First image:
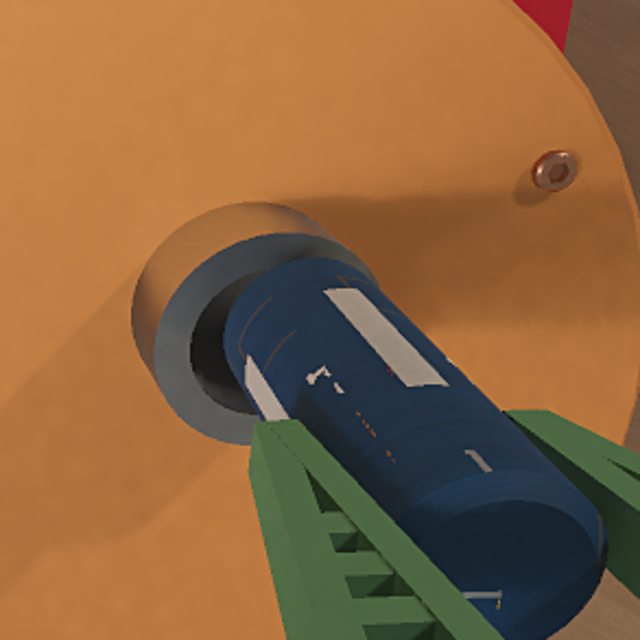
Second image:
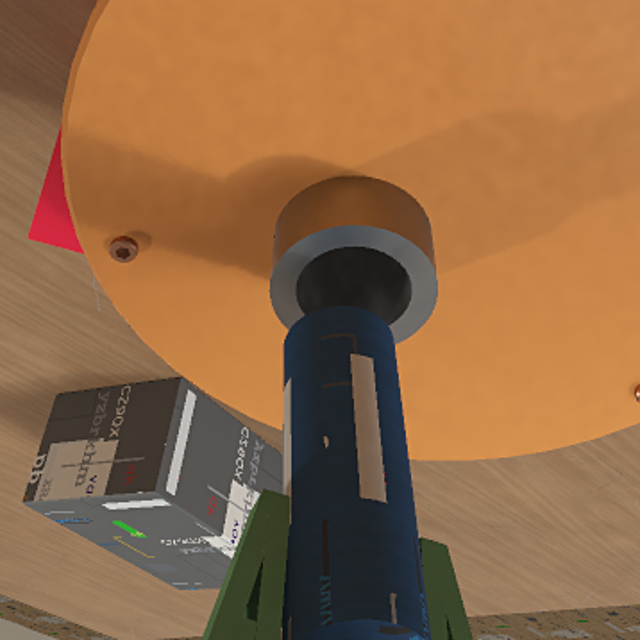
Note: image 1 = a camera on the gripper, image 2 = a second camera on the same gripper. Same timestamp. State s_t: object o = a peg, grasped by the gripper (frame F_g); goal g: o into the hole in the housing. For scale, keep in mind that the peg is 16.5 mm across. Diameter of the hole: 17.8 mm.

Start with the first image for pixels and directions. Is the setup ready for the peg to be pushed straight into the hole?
No. Tilt the peg's tail end 3° to the right, pivoting on its tip. Move the peg 0.6 mm to the left and 4.4 mm toward the bottom of the picture. Then slide it straight in.
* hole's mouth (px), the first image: (270,343)
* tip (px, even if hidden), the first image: (299,326)
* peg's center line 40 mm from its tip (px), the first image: (457,530)
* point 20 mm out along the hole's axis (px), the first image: (337,423)
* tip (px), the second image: (338,339)
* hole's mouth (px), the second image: (353,291)
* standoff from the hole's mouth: 5.8 mm
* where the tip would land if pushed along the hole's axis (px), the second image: (338,310)
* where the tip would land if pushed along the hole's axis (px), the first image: (281,306)

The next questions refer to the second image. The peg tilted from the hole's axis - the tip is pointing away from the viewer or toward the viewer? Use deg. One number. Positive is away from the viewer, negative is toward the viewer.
0

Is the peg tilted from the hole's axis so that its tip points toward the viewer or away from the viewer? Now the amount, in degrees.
0°
